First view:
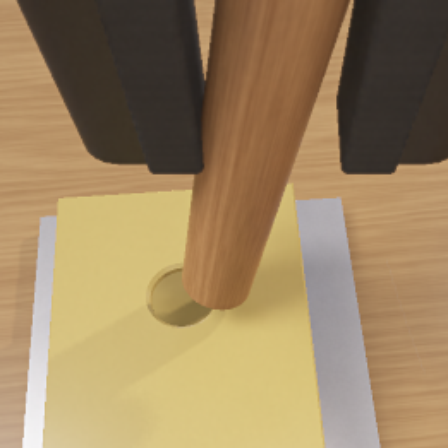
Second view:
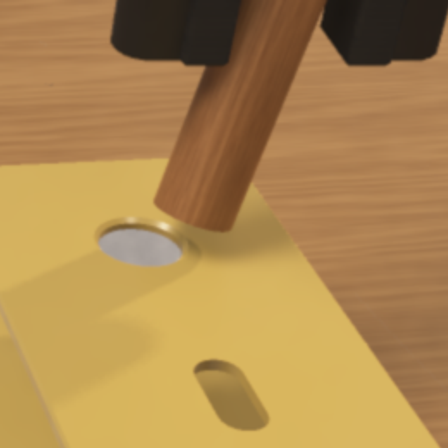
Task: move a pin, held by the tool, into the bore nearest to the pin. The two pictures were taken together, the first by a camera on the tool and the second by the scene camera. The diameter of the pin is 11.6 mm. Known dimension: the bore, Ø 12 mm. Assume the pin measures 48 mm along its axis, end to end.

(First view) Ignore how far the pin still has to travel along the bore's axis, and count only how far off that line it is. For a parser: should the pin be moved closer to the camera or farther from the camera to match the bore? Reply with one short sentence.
It should be moved farther from the camera.

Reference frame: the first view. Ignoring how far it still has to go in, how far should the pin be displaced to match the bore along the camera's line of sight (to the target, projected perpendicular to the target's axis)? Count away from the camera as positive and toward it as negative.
+2.0 mm

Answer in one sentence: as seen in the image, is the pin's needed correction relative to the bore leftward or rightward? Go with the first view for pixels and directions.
Its needed correction is leftward.

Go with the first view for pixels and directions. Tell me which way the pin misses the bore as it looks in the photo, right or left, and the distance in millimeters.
Right, 6.3 millimeters

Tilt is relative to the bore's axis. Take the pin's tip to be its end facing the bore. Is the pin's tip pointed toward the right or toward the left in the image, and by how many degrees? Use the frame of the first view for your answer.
Toward the left, 17°

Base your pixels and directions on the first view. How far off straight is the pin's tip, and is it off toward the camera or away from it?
6°, toward the camera

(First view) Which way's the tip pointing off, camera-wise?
Toward the camera.

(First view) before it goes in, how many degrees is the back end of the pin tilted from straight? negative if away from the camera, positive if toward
-6°
